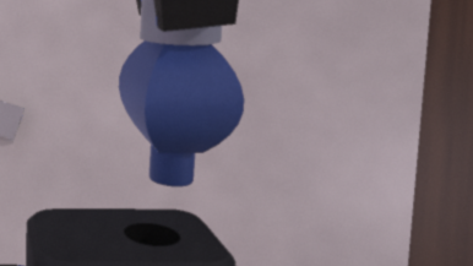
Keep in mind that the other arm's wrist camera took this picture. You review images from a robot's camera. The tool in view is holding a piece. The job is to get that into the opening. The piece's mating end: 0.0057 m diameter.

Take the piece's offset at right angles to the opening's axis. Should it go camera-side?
Yes.
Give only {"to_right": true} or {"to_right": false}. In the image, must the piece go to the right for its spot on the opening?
{"to_right": false}
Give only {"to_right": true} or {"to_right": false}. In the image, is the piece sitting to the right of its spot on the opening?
{"to_right": true}
